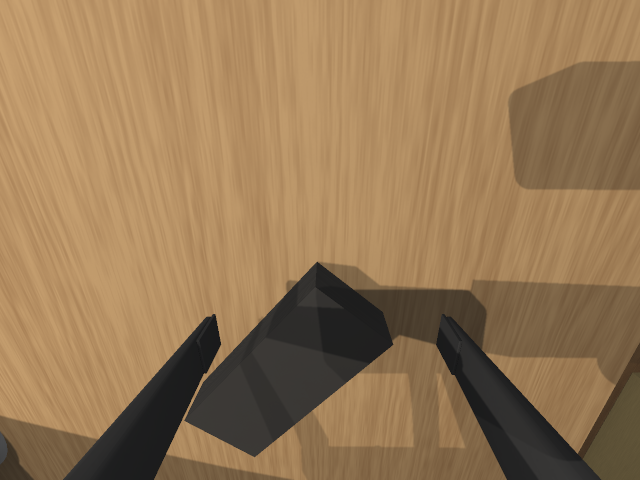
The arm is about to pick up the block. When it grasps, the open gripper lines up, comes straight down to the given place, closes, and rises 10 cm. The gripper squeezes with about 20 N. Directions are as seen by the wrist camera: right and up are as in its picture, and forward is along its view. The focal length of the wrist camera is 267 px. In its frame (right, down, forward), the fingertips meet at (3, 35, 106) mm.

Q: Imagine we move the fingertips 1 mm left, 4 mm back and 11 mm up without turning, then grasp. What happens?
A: The fingers miss it, and close on air.
